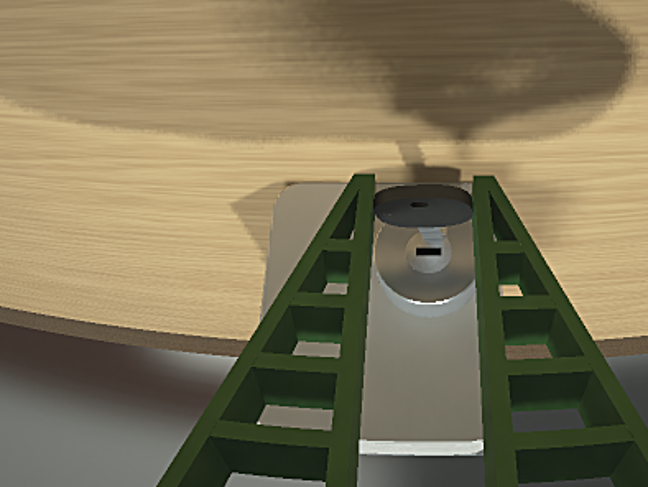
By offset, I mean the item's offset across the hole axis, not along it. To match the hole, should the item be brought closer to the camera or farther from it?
Closer
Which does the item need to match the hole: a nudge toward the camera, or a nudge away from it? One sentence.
It needs a nudge toward the camera.
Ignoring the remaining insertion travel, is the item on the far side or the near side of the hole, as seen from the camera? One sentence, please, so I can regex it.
It is on the far side.
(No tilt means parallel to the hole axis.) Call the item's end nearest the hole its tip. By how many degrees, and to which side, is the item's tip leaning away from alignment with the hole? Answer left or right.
6 degrees, right
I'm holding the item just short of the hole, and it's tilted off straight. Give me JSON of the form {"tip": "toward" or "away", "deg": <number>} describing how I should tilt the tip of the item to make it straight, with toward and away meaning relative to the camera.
{"tip": "toward", "deg": 6}
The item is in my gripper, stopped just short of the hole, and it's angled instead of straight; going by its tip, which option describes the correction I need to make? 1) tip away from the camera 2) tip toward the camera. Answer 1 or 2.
2
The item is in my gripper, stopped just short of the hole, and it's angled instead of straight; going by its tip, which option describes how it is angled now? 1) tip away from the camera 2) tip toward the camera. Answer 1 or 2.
1
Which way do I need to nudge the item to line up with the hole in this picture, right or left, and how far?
Left, 3.0 mm
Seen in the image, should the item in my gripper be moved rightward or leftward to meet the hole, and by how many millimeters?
Leftward, 3.0 mm
